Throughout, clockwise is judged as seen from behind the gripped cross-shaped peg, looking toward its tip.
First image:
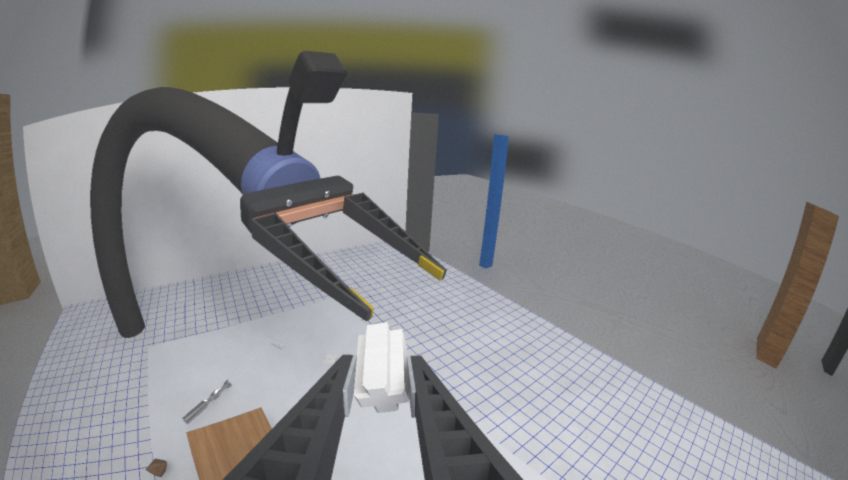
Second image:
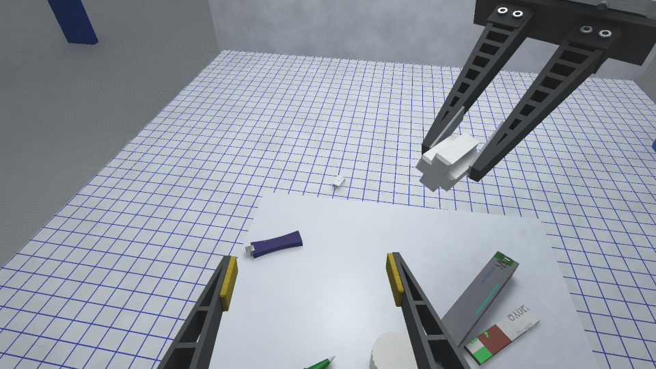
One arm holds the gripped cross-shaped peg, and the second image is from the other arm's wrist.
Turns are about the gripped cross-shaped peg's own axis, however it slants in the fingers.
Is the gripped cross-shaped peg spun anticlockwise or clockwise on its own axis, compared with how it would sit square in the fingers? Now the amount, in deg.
13° anticlockwise
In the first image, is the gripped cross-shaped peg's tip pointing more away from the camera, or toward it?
Away
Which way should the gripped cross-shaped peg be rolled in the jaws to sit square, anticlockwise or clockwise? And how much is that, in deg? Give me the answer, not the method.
13° clockwise
